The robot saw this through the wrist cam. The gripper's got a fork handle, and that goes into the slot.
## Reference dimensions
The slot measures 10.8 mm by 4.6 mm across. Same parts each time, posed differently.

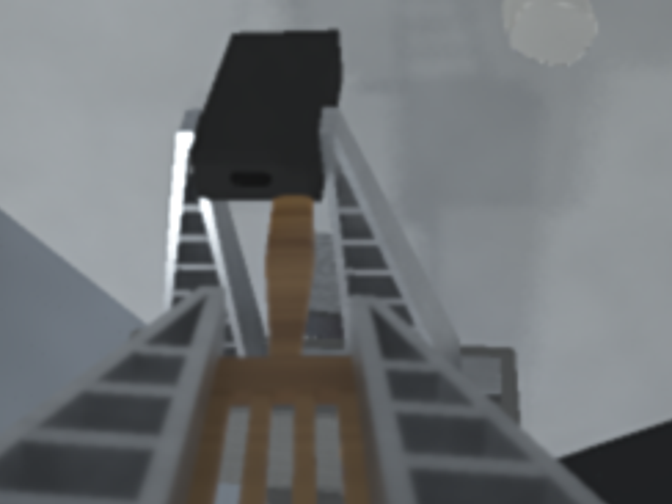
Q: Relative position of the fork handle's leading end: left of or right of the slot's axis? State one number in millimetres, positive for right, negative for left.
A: 10.8
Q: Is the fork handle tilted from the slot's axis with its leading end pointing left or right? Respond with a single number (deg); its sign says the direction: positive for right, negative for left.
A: -1
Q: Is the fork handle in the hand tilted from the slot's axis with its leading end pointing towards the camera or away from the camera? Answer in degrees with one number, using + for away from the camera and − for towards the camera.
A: 27
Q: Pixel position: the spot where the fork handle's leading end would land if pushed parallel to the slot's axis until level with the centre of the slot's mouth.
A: (297, 177)

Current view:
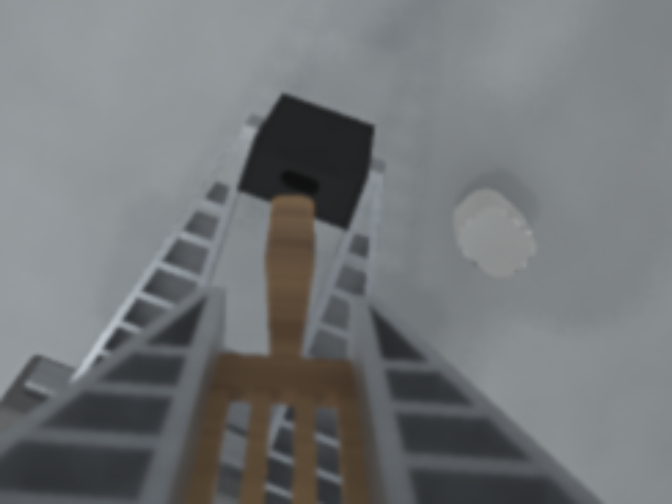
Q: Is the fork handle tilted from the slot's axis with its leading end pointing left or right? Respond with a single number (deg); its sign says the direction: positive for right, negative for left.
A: -5
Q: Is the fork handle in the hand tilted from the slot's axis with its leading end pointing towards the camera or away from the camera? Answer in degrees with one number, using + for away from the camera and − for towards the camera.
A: 5
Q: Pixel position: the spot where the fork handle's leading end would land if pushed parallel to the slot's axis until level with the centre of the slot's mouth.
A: (304, 167)

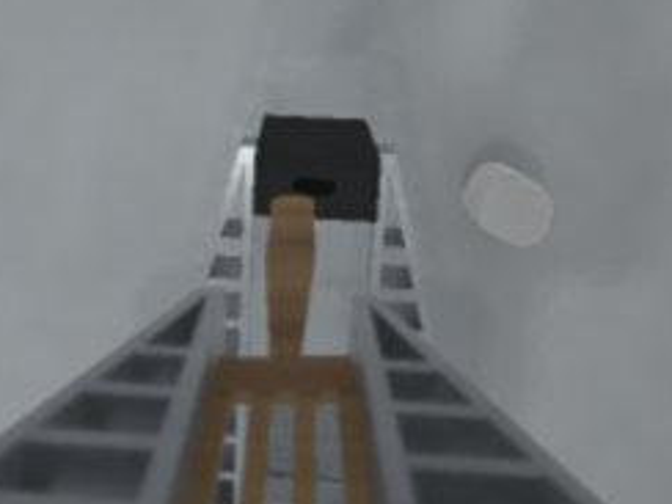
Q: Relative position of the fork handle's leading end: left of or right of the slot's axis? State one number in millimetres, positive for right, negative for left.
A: -5.1
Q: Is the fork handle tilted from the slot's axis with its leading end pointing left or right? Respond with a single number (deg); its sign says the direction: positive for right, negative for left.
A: 0
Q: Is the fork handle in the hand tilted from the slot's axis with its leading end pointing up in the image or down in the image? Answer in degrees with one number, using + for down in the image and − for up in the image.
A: 0
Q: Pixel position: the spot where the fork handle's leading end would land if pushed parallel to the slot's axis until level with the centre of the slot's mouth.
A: (293, 184)

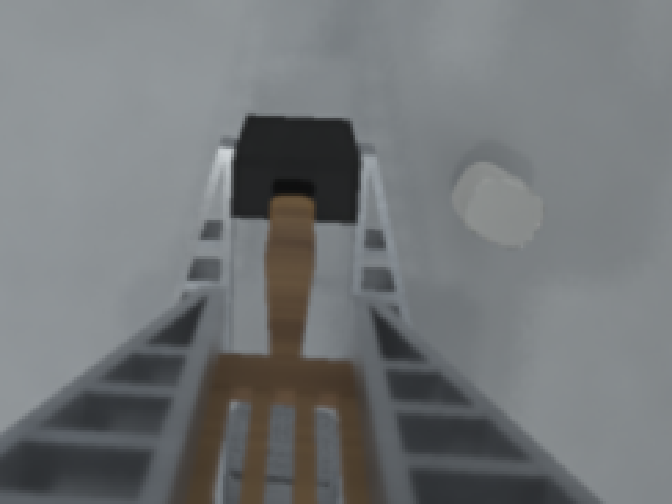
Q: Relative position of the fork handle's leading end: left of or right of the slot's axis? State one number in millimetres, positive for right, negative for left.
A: 0.0
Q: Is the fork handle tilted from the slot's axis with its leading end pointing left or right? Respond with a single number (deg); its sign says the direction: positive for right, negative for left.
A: 0
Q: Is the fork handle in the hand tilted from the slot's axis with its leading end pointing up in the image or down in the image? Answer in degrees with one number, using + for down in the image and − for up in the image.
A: 0
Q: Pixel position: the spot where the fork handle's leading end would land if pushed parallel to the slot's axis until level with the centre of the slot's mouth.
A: (293, 188)

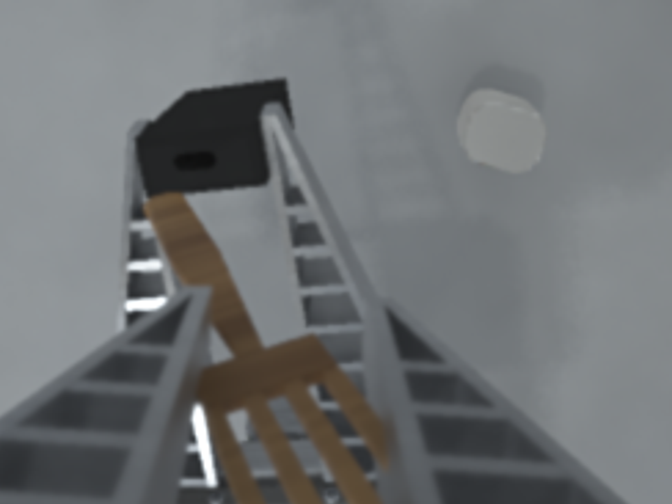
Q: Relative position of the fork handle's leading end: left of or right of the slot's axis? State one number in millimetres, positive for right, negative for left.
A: -3.8
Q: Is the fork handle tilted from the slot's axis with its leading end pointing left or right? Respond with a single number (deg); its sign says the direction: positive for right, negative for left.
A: -24
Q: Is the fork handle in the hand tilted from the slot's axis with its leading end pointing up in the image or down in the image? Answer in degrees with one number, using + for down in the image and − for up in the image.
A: 4
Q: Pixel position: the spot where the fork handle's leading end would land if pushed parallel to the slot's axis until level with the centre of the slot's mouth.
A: (180, 175)

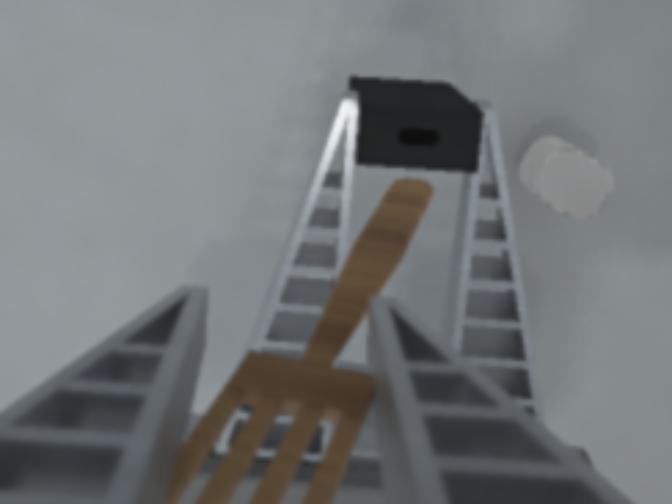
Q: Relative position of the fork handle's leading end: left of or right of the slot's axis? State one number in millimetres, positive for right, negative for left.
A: -4.2
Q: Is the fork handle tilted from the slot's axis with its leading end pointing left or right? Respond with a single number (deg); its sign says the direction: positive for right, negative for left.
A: 16
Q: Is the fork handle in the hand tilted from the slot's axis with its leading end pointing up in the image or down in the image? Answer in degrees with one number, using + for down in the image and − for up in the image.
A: -4
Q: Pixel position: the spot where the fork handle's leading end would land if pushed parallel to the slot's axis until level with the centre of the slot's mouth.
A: (401, 155)

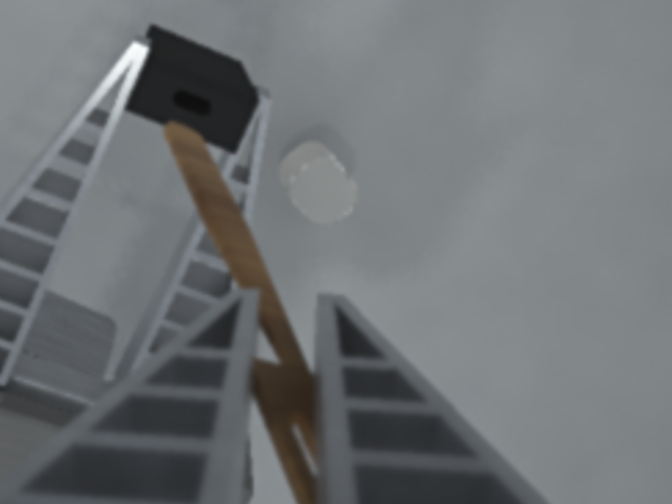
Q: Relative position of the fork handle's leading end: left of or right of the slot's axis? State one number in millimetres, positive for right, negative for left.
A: -4.0
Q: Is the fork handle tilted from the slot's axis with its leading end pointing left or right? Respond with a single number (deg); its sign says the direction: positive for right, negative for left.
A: -10
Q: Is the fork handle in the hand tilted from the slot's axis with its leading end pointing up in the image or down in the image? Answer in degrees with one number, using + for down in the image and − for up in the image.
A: -10
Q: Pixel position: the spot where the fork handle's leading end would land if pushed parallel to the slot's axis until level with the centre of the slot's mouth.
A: (176, 99)

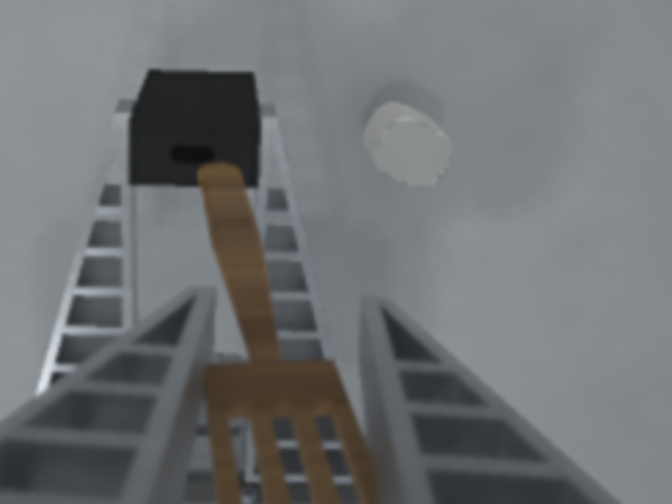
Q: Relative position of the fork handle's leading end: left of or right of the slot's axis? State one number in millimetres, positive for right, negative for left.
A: 6.2
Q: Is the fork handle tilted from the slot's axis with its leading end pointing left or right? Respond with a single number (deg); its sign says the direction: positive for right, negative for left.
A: -5
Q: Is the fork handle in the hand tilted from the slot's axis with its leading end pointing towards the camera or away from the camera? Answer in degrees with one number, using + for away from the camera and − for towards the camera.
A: 0
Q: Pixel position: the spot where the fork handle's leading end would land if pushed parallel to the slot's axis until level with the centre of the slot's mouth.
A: (218, 158)
